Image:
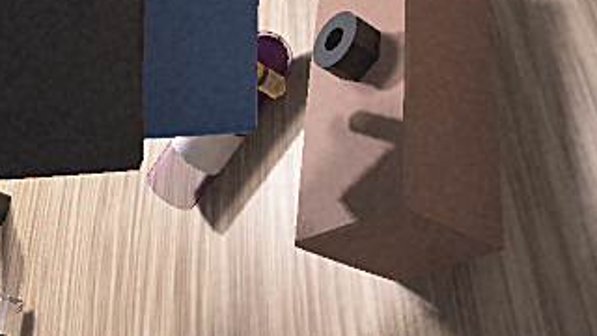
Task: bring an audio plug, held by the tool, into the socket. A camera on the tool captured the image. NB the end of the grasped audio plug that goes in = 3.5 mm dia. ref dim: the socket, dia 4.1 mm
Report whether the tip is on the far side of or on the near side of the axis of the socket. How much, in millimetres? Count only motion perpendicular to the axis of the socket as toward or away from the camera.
far side, 4 mm
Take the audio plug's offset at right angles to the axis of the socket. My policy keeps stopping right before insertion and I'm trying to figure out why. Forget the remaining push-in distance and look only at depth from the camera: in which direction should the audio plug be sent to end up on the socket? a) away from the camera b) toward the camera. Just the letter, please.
b
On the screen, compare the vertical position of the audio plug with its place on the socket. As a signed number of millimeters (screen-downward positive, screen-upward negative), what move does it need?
-11 mm
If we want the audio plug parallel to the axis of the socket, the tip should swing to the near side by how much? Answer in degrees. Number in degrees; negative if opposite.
2
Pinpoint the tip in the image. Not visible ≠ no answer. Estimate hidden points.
(280, 89)
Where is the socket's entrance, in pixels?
(334, 39)
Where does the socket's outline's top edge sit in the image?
(340, 27)
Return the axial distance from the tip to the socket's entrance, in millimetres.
2 mm
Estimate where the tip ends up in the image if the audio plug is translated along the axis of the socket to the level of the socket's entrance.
(288, 93)
